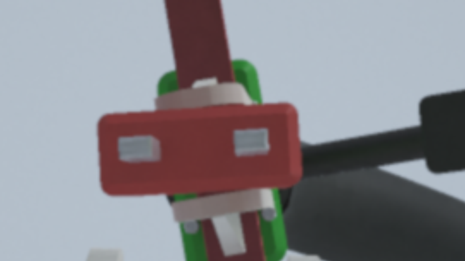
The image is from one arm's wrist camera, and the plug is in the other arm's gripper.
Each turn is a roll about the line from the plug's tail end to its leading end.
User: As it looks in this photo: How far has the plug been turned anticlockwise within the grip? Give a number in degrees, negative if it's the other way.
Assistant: -6
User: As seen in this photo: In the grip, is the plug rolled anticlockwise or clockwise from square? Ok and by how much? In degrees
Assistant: Clockwise, 6 degrees
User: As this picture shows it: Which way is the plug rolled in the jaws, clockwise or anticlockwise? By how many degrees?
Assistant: Clockwise, 6 degrees
